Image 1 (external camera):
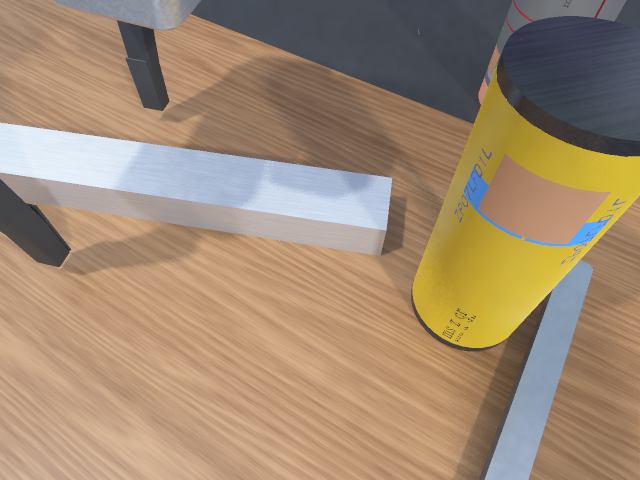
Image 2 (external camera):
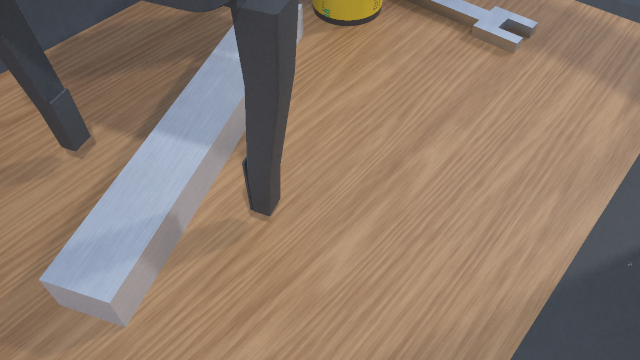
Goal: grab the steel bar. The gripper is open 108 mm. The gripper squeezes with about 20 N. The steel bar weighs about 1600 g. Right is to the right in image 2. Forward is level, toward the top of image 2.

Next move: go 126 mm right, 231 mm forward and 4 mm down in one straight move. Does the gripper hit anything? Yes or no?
Yes
